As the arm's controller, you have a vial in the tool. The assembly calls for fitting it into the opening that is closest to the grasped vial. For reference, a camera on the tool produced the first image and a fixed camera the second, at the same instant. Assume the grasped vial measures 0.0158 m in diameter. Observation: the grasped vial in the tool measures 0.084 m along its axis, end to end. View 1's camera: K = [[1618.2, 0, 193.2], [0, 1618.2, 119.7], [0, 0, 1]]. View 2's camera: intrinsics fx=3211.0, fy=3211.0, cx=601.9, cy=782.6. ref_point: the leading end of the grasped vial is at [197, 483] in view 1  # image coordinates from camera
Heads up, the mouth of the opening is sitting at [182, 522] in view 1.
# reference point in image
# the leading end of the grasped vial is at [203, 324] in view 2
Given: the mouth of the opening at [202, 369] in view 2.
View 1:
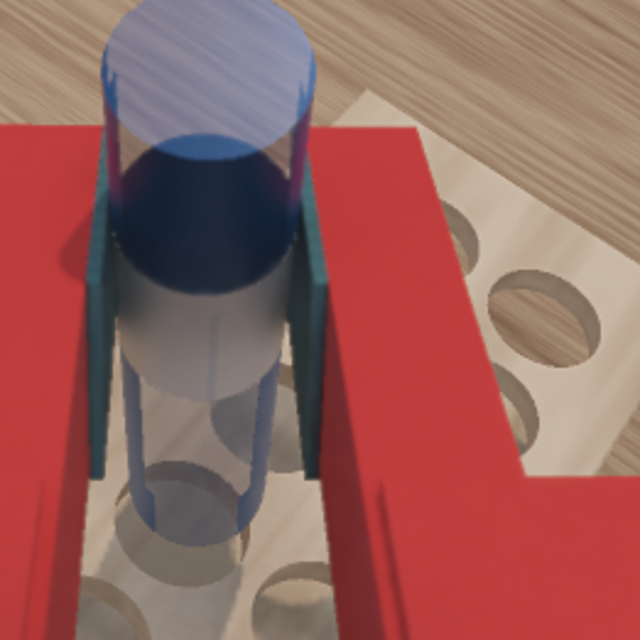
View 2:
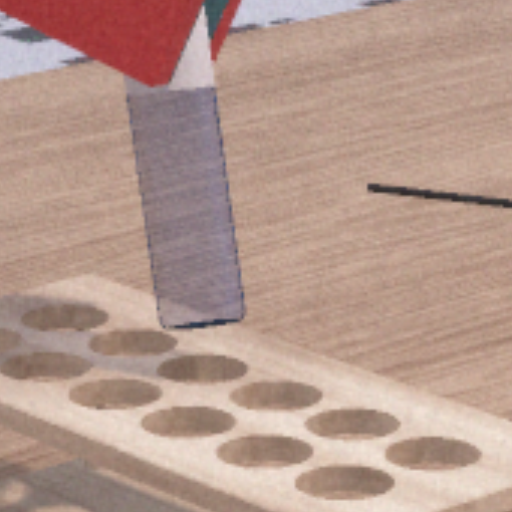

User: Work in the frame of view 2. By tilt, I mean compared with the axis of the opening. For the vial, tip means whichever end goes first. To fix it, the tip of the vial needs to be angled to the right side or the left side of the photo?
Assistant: It needs to be angled to the left side.
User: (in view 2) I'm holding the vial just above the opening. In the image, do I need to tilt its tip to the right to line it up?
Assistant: No
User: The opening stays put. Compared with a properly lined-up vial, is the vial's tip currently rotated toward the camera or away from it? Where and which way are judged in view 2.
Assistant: The tip is rotated 13° toward the camera.
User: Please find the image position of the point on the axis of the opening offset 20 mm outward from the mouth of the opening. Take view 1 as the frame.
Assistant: [218, 434]
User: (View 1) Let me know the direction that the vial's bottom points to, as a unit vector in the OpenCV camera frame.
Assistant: [-0.01, 0.55, 0.83]
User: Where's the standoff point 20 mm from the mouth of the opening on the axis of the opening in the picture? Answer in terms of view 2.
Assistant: [199, 262]
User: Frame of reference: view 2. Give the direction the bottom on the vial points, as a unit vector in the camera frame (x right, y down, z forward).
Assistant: [0.11, 0.97, 0.24]
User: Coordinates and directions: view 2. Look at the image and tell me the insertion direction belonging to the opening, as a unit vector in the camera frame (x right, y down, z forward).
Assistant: [-0.02, 0.90, 0.44]
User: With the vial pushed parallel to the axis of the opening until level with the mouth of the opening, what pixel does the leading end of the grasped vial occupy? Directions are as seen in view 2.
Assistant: [205, 369]
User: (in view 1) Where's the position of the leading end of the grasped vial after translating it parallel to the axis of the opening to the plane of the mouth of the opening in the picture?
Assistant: [182, 518]
